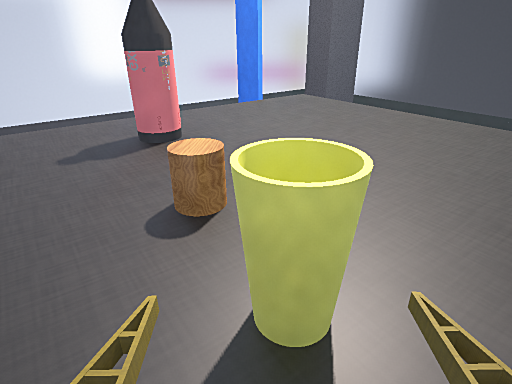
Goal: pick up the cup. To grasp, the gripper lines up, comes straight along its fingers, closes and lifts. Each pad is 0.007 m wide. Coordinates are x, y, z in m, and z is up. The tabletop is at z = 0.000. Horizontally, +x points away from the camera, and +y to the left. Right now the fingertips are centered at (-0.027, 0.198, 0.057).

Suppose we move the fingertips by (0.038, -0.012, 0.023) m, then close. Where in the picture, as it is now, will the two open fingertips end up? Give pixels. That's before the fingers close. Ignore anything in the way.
(203, 198) and (410, 195)

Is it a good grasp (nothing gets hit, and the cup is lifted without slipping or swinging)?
Yes
